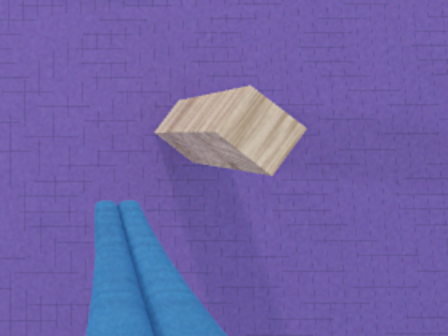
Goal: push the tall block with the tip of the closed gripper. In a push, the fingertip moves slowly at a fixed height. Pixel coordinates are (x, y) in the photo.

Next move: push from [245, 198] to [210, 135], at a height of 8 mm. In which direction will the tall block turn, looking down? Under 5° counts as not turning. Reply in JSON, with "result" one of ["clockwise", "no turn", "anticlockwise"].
{"result": "anticlockwise"}
